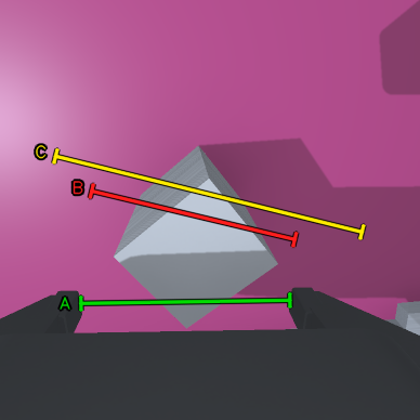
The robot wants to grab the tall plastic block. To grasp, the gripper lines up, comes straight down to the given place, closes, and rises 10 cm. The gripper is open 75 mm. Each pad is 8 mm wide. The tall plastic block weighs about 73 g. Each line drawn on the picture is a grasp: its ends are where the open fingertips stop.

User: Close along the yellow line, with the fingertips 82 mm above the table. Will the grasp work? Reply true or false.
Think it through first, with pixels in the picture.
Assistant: Open fingertips: (55, 156) and (361, 231)
Way in: clear.
Between the pads: nothing. They close 11 mm short of it.
Answer: false
